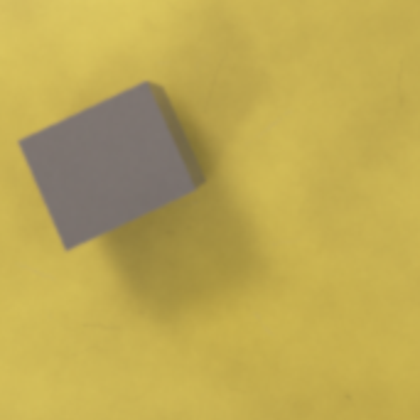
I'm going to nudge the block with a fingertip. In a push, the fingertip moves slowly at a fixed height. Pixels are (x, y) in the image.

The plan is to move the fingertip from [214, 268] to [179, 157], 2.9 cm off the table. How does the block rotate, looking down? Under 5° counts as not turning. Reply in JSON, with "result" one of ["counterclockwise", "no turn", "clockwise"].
{"result": "counterclockwise"}

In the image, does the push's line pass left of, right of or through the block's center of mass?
Right of it

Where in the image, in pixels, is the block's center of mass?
[118, 162]

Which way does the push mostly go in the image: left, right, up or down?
up
